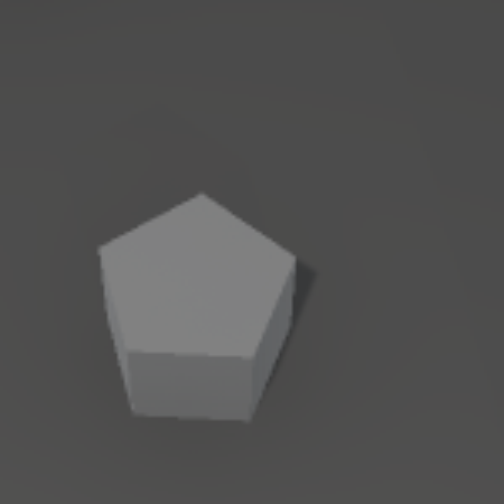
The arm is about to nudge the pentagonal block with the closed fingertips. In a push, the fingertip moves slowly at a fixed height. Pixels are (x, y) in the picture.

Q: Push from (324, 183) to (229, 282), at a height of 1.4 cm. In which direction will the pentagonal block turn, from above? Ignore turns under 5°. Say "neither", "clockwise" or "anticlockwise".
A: neither
